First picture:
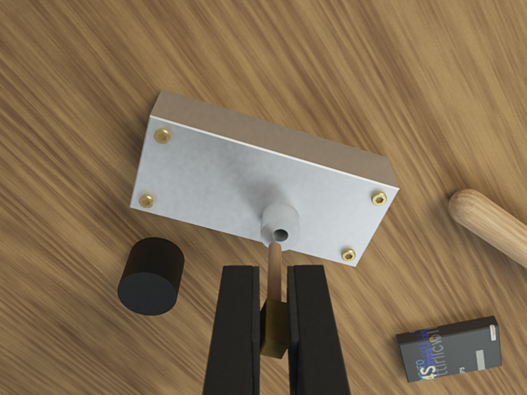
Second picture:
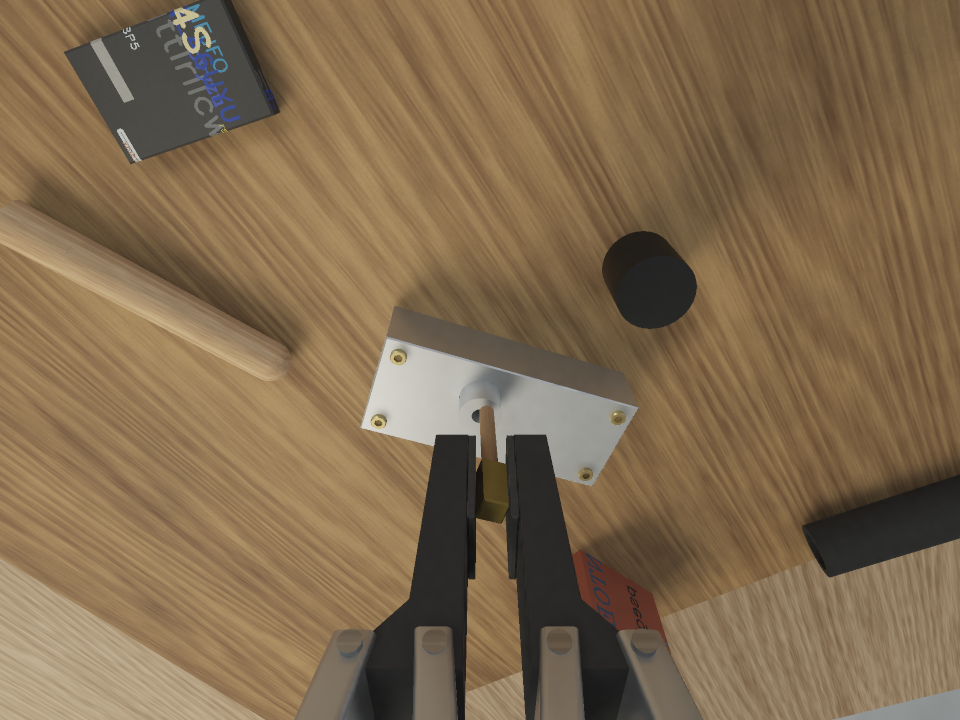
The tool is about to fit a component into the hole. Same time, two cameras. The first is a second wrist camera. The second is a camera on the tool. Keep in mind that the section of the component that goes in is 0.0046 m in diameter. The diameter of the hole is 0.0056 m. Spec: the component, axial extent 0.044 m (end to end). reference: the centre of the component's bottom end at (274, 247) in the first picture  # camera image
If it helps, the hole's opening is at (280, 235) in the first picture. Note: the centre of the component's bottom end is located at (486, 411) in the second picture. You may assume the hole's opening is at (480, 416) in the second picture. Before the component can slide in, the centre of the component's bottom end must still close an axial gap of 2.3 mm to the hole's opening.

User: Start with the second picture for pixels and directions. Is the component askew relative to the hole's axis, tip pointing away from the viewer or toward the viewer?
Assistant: Away
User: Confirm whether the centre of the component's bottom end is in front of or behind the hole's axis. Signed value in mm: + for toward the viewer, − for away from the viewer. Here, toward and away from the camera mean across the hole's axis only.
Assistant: +3
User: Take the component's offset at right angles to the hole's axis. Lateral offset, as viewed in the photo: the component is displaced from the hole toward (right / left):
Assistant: Right
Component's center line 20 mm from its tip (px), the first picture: (274, 288)
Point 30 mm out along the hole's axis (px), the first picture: (282, 297)
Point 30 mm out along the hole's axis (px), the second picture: (481, 481)
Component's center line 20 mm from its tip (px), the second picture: (489, 451)
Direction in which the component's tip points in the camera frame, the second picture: [-0.03, -0.49, 0.87]
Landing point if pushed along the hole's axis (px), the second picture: (486, 407)
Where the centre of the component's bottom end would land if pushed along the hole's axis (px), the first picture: (274, 243)
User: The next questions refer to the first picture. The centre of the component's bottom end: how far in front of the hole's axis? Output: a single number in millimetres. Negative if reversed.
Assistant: -3
